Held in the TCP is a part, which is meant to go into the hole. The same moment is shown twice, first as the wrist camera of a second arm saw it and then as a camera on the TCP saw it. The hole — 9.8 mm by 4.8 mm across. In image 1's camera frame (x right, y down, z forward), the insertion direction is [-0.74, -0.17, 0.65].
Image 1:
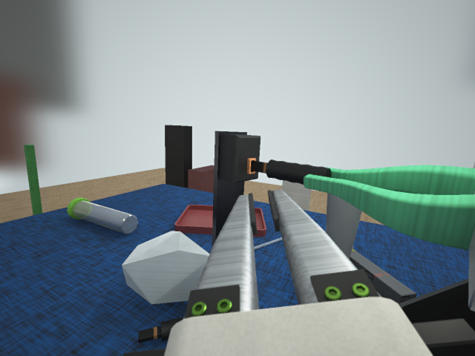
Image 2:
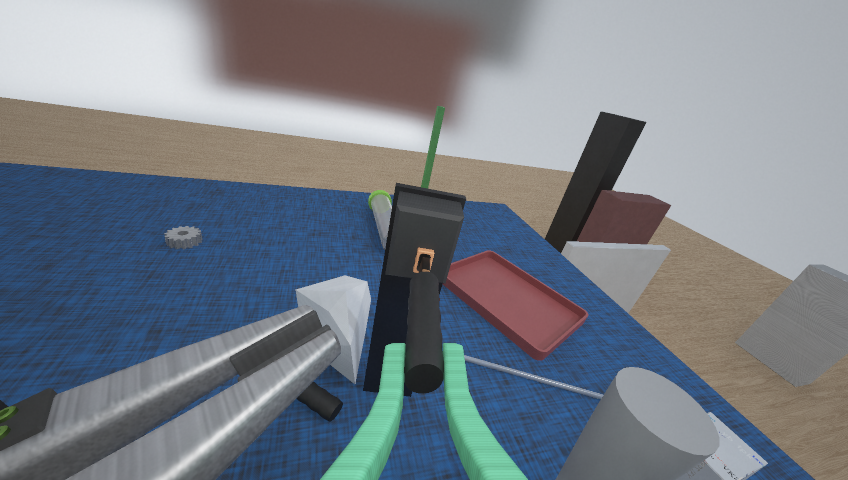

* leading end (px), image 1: (254, 165)
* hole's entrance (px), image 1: (252, 166)
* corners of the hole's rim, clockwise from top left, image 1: (251, 160), (254, 160), (254, 171), (250, 172)
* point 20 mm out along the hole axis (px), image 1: (272, 169)
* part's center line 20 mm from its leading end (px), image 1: (274, 169)
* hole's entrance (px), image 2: (423, 263)
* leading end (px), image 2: (423, 264)
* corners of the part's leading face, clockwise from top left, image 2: (422, 256), (429, 258), (425, 271), (418, 269)
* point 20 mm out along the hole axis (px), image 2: (423, 289)
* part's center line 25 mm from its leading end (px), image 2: (423, 298)
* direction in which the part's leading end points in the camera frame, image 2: [0.00, -0.49, 0.87]
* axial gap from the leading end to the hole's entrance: 1.6 mm
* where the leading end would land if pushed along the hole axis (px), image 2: (423, 262)
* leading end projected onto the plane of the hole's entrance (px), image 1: (252, 165)
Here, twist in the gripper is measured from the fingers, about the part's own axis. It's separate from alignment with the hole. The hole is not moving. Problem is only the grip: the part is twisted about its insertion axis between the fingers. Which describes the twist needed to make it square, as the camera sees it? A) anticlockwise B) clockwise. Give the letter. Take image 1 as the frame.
A
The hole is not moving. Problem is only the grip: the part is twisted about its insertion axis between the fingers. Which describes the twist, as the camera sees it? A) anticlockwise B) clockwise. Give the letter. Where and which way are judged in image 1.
B
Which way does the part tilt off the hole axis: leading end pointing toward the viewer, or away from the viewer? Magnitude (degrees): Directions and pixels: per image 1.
0°
